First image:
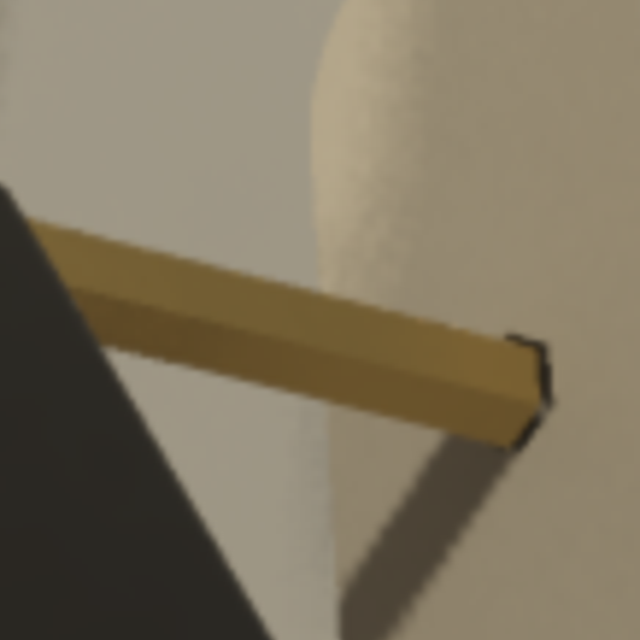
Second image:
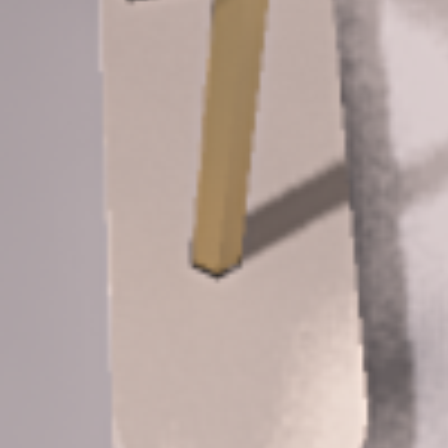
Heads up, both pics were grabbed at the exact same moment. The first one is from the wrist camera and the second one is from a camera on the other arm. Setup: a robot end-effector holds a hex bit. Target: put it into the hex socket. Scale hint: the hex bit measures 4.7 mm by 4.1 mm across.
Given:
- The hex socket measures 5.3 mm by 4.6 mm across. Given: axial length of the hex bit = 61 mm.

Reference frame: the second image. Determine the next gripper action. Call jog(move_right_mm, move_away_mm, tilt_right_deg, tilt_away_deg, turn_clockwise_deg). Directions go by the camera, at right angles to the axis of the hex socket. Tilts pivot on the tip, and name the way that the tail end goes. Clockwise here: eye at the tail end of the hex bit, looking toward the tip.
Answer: jog(0.0, -0.1, 0, 0, 0)
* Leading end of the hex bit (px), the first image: [510, 394]
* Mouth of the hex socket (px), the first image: [513, 393]
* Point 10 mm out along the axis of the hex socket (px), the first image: [294, 337]
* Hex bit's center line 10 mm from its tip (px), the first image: [291, 338]
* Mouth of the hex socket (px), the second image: [216, 254]
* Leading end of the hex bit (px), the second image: [216, 252]
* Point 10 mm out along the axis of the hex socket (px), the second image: [222, 191]
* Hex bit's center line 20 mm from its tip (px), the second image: [228, 122]
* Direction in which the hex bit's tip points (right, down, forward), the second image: [-0.05, 0.50, 0.87]
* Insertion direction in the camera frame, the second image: [-0.05, 0.50, 0.87]
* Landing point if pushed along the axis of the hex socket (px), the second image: [216, 253]
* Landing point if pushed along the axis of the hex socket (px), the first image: [514, 394]
